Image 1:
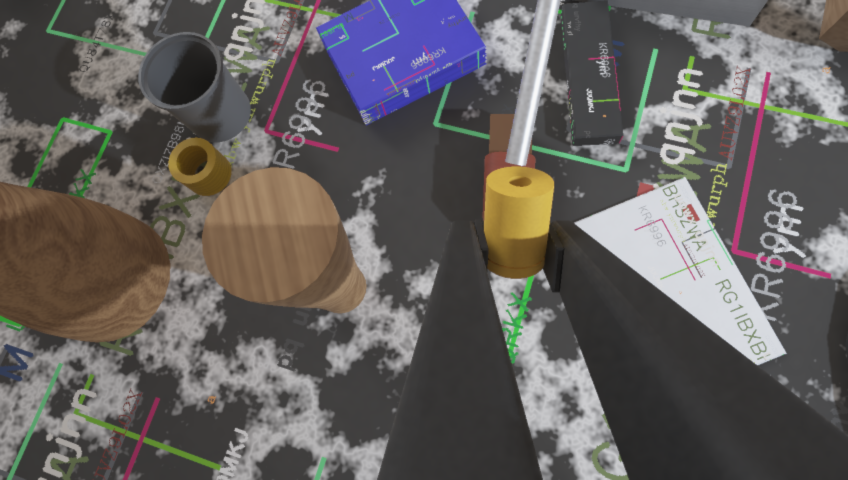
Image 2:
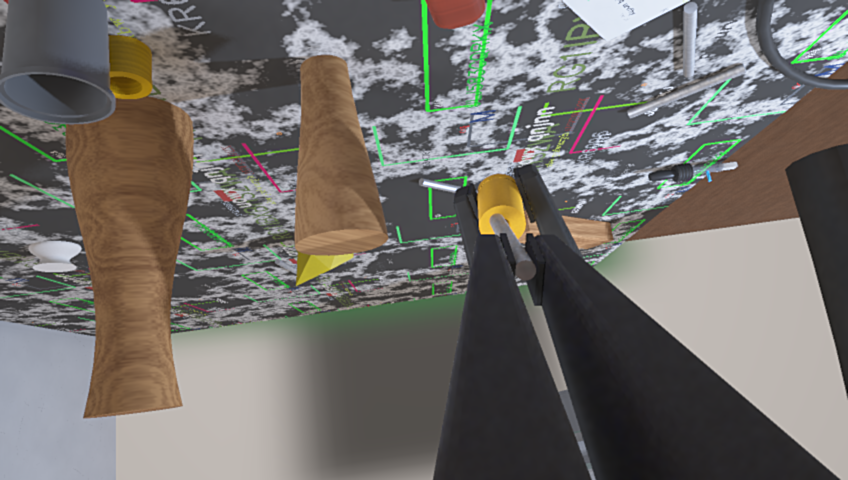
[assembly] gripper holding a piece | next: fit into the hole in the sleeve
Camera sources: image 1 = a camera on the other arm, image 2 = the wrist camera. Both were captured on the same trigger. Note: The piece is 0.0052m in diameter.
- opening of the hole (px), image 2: (502, 225)
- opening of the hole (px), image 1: (520, 181)

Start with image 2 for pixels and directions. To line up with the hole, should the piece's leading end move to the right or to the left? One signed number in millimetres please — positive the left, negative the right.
-1.7
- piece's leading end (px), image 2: (496, 220)
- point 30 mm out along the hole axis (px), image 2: (508, 278)
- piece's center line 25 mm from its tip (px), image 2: (506, 236)
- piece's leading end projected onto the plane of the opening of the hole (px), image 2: (496, 216)
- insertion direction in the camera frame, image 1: [0.01, 0.84, 0.55]
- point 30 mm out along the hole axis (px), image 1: (531, 56)
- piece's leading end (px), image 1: (515, 163)
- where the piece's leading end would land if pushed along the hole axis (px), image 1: (514, 173)

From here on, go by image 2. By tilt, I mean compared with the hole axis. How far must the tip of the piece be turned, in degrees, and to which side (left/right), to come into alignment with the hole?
5 degrees, right

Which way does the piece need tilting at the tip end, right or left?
Right

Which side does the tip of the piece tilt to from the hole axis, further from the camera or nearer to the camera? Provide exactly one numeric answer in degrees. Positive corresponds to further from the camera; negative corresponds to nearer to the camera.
21

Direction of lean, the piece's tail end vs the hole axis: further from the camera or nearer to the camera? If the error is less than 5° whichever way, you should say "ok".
nearer

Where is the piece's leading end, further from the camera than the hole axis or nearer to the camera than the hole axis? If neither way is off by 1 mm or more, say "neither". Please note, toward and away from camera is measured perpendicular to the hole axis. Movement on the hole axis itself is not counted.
nearer

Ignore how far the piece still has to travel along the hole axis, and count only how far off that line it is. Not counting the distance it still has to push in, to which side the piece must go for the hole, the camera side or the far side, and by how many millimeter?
To the far side, 4.0 mm.
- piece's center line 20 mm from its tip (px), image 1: (532, 80)

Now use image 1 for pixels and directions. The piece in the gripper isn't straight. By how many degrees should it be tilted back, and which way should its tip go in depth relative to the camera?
20°, tip away from the camera
